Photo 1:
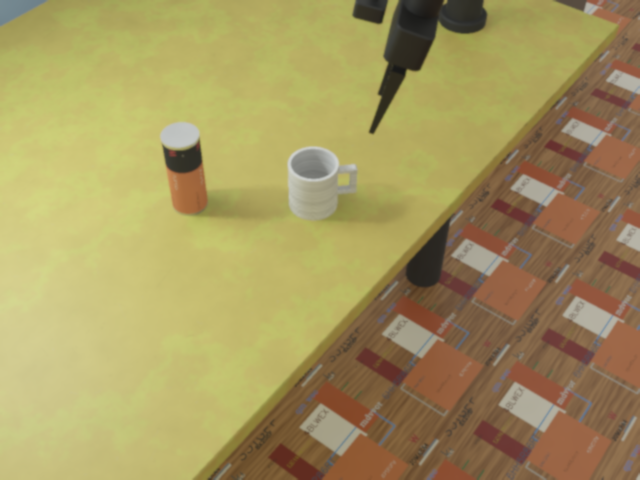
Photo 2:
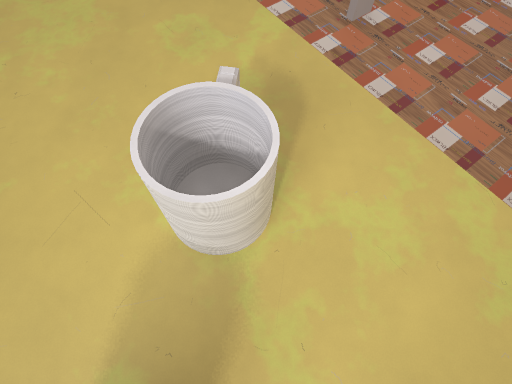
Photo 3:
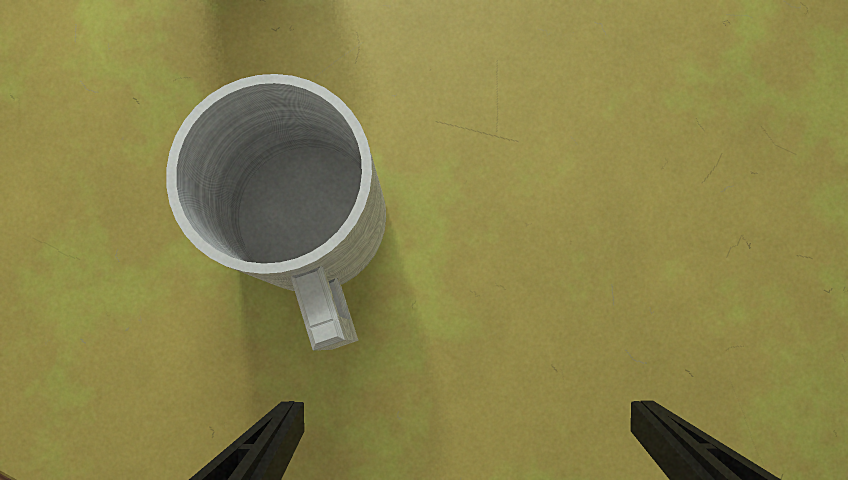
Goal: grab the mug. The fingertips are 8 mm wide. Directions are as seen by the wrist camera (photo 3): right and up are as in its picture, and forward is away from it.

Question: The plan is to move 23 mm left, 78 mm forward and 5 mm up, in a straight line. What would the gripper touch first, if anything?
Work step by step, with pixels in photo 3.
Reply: Path of the gripper's tip: [467, 416] to [390, 344]
Height above the table: 132 mm to 56 mm
Nothing is in the way.
Answer: Nothing
